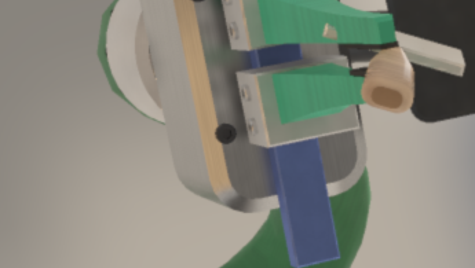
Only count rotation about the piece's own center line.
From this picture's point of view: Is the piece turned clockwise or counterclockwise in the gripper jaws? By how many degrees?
26° clockwise

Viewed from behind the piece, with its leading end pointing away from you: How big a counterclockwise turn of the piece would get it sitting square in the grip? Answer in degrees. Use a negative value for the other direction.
-26

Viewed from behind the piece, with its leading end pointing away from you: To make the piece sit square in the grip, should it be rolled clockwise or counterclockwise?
Clockwise
